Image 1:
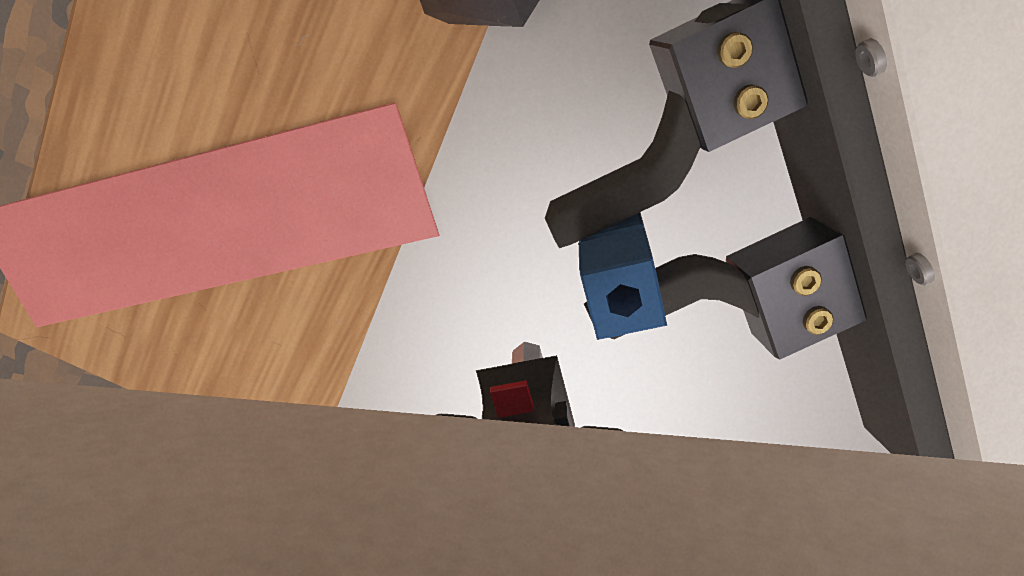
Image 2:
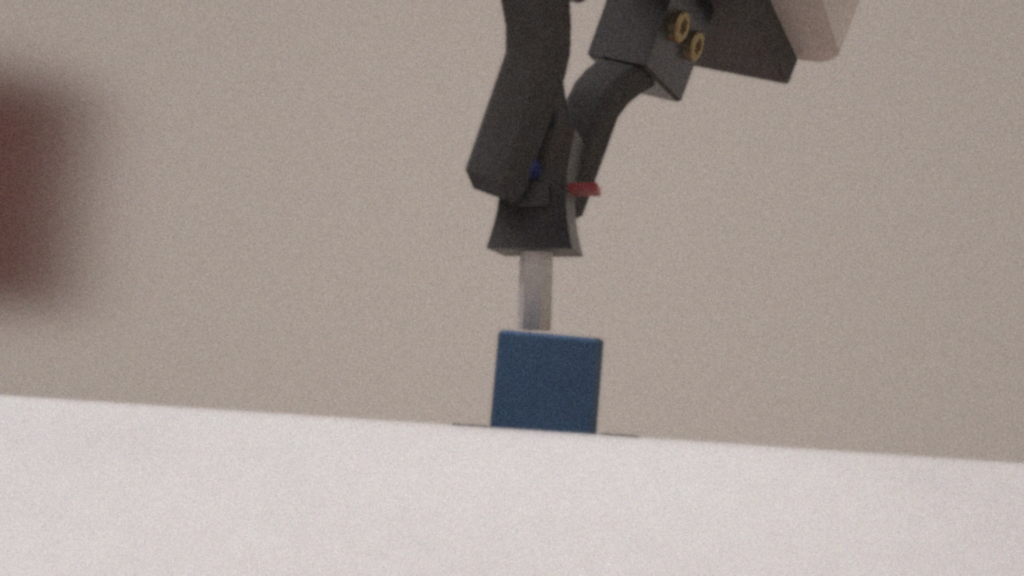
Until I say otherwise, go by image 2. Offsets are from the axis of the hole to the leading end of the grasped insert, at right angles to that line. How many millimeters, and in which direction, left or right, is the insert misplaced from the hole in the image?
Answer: 3 mm, left
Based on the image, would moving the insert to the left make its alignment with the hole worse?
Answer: Yes
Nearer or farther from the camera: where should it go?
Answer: nearer
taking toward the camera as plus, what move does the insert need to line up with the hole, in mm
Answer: +16 mm
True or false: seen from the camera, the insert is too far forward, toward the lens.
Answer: False
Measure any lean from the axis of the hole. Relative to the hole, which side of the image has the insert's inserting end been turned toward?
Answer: Right
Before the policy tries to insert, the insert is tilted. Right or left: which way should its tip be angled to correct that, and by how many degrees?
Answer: Left, 3 degrees
